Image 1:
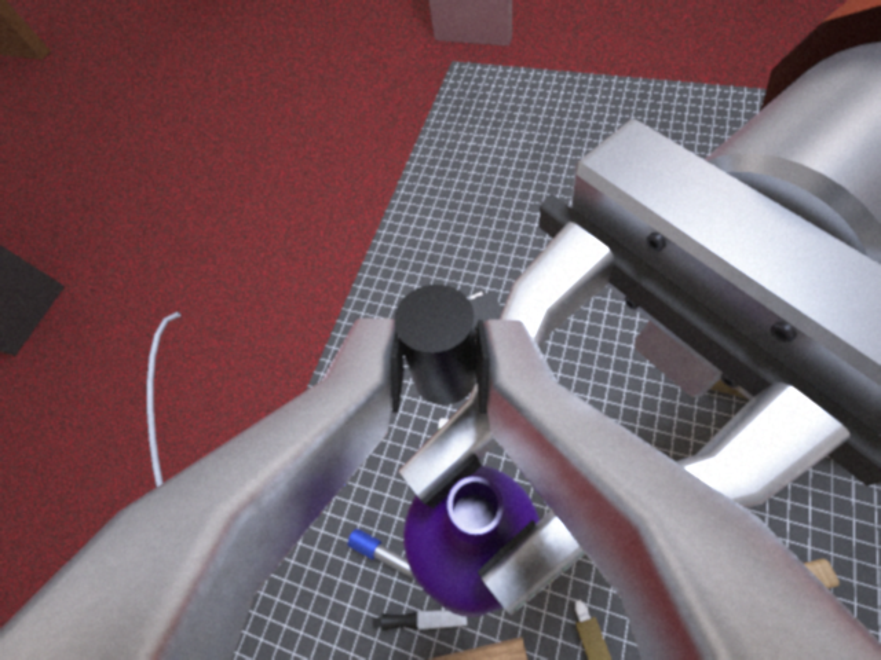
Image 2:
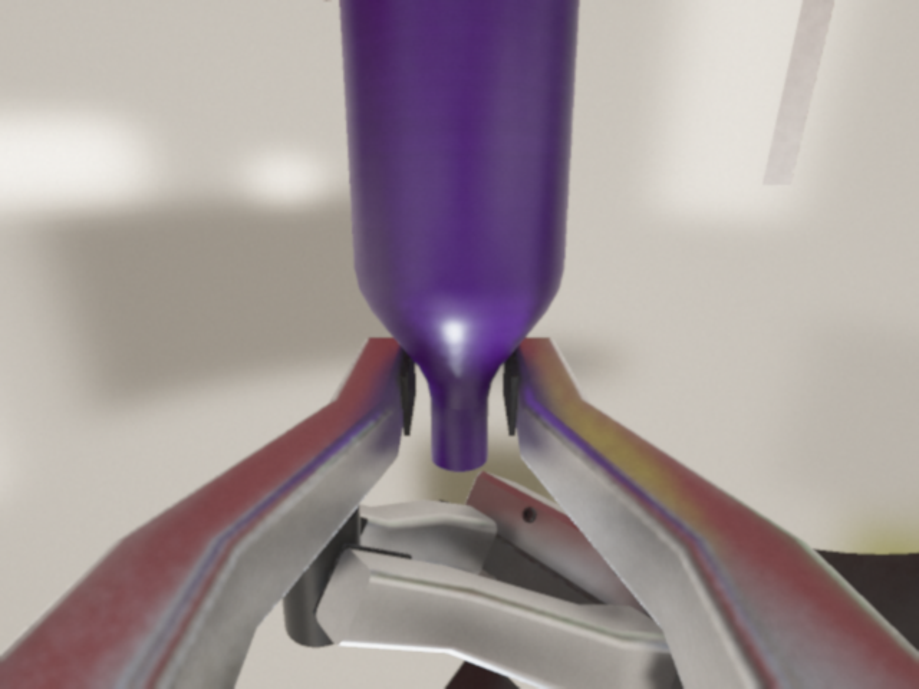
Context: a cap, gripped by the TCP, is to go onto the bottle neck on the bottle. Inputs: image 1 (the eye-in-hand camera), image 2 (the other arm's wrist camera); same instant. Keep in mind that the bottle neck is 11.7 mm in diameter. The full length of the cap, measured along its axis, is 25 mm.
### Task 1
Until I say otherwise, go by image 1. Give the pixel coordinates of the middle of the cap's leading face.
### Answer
(445, 375)
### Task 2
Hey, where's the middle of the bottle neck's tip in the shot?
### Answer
(475, 504)
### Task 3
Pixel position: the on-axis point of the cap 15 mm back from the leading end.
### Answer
(439, 343)
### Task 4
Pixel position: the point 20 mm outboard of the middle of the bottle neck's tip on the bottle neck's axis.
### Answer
(477, 480)
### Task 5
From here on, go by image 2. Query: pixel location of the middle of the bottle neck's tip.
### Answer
(459, 458)
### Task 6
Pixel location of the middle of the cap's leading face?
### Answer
(317, 505)
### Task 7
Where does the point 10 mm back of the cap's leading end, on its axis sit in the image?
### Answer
(320, 550)
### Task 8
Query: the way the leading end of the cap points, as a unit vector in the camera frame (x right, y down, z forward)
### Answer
[0.03, -0.95, -0.32]
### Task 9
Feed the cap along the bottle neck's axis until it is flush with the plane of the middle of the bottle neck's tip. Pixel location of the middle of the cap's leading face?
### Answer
(316, 494)
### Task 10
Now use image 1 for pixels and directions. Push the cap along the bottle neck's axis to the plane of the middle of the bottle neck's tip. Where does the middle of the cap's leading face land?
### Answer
(445, 379)
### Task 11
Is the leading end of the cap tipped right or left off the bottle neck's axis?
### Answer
Right
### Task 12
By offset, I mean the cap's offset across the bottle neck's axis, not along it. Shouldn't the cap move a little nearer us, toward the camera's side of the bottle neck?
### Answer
Yes
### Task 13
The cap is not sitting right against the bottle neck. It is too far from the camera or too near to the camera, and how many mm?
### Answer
Too far from the camera, by 28.5 mm.
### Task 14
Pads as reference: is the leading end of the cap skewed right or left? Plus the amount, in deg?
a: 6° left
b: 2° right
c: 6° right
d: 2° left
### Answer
c
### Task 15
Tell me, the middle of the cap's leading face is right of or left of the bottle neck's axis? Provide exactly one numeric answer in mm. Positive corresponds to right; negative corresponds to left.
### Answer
-5.9
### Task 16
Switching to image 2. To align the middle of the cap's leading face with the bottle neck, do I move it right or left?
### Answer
Right
